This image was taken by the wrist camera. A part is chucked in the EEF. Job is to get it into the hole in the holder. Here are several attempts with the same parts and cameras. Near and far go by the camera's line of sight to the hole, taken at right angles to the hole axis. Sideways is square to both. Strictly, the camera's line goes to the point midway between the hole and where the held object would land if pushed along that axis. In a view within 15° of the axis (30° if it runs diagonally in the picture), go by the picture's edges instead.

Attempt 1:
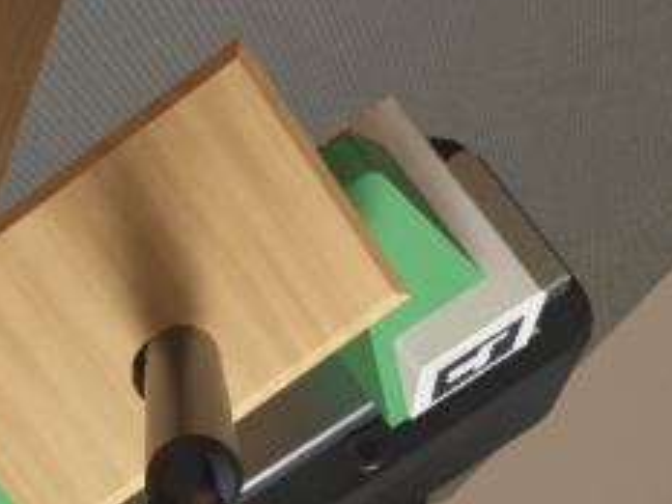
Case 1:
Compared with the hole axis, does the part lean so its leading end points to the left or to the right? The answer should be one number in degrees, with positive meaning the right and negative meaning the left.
1
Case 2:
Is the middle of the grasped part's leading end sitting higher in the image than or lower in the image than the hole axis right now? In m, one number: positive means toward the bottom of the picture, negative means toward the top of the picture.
-0.0015
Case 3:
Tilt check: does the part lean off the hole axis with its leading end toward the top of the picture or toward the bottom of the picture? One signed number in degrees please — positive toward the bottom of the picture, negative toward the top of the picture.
-9

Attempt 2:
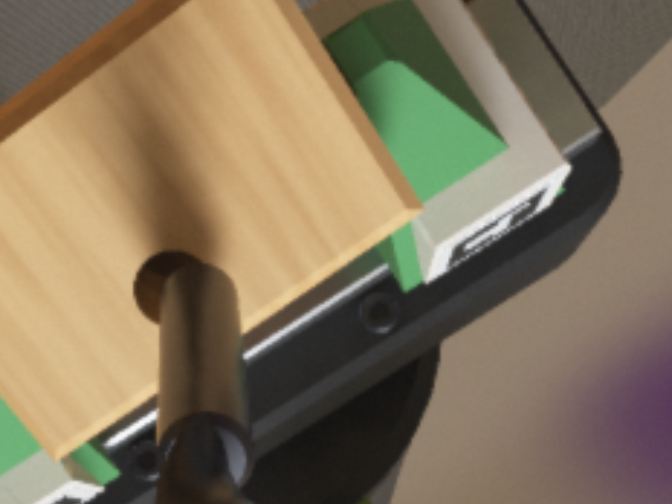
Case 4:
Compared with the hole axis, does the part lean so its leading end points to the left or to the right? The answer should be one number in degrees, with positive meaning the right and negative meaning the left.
1
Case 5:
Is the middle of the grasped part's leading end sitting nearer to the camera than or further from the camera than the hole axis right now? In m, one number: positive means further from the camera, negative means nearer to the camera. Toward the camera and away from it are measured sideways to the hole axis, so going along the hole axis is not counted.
0.0001
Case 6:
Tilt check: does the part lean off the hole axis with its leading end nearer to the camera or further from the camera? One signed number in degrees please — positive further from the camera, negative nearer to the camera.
-4

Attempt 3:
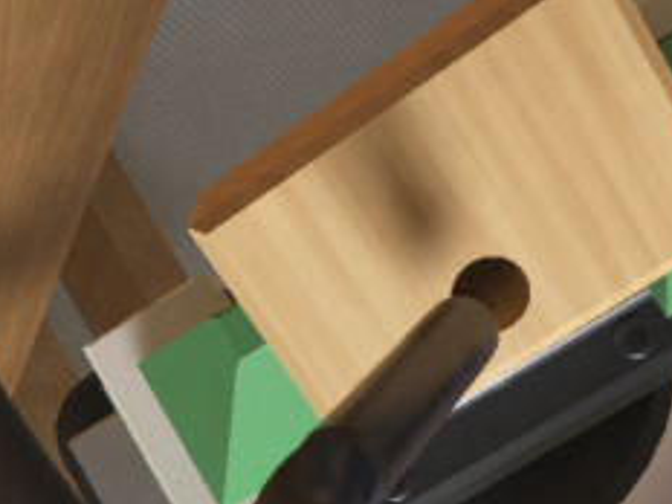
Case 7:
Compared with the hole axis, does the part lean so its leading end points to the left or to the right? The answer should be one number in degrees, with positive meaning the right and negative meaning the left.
20

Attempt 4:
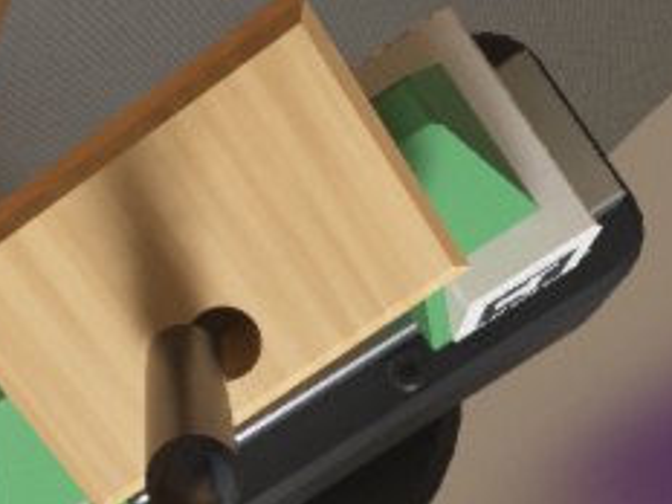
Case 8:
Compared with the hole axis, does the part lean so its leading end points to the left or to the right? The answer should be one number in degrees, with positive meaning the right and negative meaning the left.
0
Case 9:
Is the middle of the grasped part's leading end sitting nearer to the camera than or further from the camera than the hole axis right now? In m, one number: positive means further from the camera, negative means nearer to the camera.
0.0002
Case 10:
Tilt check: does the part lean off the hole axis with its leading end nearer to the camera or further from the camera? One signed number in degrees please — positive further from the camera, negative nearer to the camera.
0

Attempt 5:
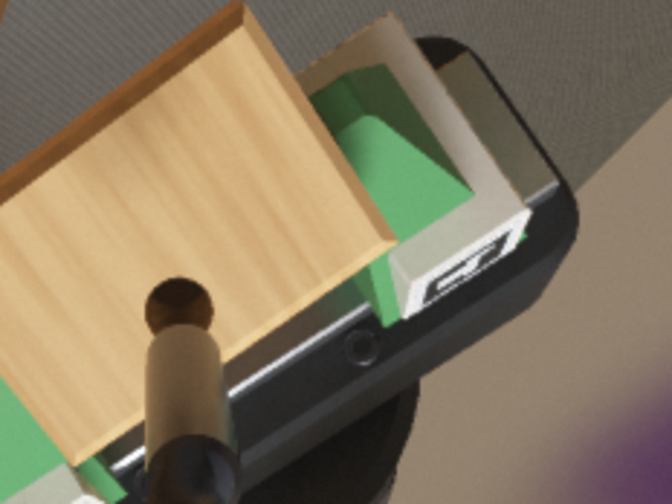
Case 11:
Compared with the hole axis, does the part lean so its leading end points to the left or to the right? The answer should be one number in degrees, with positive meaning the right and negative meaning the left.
0
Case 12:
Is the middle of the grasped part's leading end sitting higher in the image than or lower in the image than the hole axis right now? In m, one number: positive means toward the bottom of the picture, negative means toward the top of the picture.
0.0000
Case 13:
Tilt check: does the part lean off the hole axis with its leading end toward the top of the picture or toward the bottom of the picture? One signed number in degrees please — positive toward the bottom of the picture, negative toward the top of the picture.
0
